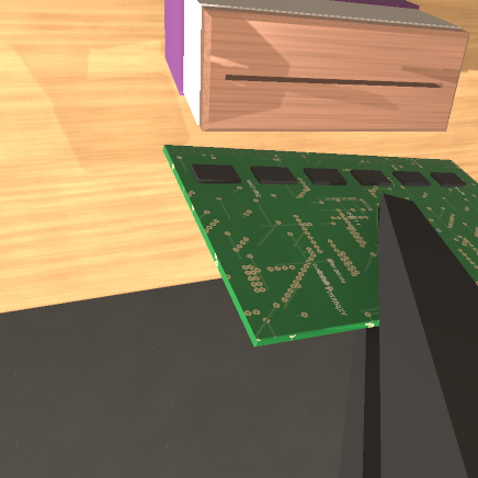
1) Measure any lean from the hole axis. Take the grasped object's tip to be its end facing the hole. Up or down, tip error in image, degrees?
Up 8.1°
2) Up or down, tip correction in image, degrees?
Down 8.1°
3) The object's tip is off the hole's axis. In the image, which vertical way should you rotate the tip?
Down
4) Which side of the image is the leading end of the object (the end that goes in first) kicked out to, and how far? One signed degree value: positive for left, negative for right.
6.0°
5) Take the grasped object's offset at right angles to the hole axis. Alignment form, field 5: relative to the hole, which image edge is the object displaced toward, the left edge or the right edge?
Left edge
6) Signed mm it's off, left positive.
29 mm
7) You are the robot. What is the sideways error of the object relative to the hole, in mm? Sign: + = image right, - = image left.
-29 mm
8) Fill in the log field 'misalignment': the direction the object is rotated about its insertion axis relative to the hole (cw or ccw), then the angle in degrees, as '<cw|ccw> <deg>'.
cw 8.0
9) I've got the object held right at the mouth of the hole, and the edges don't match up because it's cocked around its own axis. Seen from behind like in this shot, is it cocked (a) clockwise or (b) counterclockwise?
a
